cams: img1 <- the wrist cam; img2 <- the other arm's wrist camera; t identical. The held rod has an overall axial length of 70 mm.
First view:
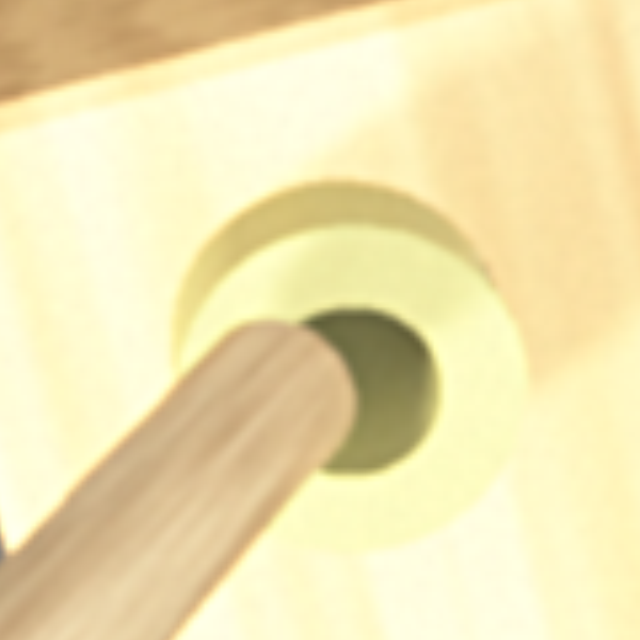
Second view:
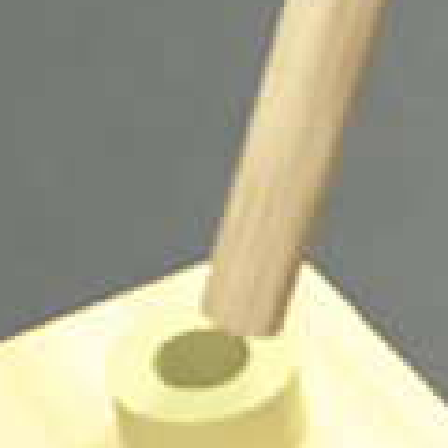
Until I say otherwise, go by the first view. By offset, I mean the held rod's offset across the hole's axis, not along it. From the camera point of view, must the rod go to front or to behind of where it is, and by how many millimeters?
To behind, 3 mm
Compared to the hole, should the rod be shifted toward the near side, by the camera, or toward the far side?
Toward the far side, 3 mm.
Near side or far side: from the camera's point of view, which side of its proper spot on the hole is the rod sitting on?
Near side
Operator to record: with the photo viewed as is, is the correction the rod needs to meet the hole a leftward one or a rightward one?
Rightward
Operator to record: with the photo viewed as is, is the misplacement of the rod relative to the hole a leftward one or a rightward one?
Leftward
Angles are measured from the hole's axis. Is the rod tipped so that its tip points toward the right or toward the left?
Its tip points toward the right.
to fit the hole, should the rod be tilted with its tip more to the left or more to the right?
left
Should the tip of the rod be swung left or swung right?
It should be swung left.
